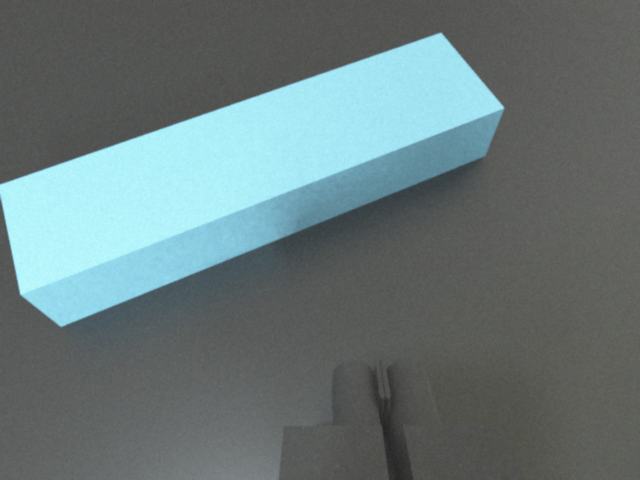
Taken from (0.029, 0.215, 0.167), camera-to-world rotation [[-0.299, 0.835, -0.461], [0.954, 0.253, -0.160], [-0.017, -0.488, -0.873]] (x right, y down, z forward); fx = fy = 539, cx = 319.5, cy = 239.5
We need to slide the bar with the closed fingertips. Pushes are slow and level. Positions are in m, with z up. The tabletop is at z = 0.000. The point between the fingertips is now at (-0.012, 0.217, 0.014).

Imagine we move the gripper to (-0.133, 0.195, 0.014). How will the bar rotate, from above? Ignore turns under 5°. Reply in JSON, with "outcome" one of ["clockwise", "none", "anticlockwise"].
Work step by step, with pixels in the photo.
The push goes from (378, 386) to (402, 73).
In the photo, it goes mostly up.
The center of mass is at (264, 169).
The push's line passes right of the center of mass.
Pushing up, right of the center of mass, turns it counterclockwise.
Answer: {"outcome": "anticlockwise"}
